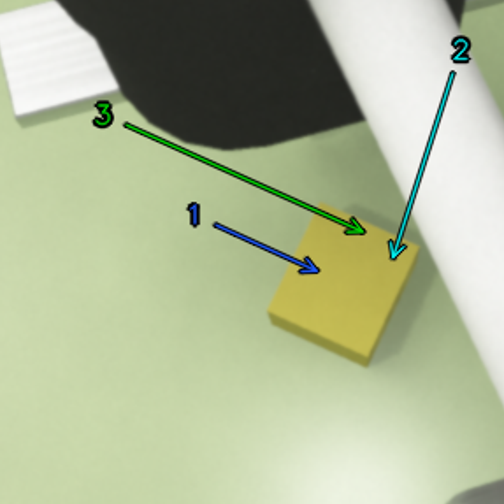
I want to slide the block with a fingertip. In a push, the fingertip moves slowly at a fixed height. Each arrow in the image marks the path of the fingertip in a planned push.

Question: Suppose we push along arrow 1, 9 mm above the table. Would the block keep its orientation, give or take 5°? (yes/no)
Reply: yes

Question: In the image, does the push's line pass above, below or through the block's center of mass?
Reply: Through it

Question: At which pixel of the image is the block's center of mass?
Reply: (344, 286)

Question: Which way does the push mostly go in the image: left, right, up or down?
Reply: right

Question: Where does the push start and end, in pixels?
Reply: From (215, 224) to (316, 270)
